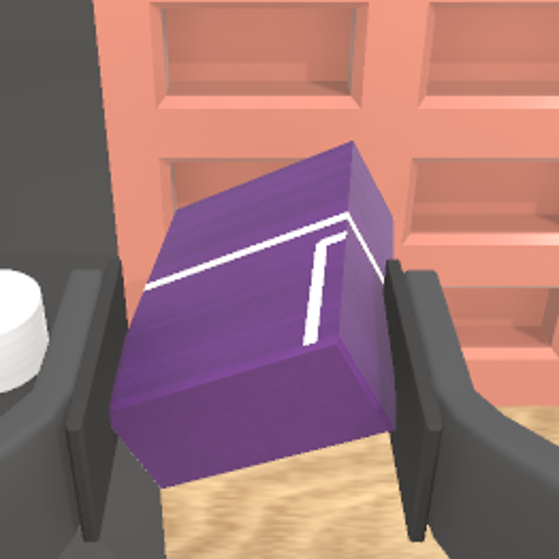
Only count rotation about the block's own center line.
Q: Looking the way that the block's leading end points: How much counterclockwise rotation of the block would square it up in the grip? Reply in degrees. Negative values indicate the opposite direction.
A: -28.2
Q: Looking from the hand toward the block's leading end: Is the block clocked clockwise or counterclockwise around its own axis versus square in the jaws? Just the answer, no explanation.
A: Counterclockwise
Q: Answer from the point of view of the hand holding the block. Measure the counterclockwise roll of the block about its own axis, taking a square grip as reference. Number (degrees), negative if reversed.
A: 28.2
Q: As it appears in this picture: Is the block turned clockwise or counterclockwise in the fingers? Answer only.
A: Counterclockwise
